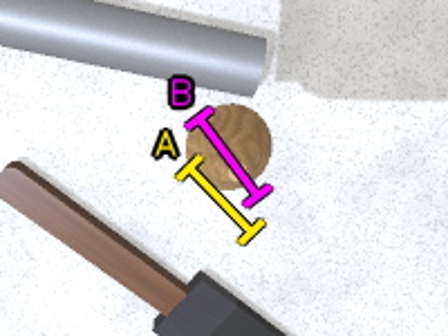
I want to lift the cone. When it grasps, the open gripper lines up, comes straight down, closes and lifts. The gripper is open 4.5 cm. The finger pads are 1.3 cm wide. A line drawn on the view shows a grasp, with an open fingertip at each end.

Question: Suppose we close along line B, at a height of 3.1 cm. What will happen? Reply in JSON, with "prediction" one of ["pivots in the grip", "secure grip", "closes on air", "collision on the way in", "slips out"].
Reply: {"prediction": "secure grip"}
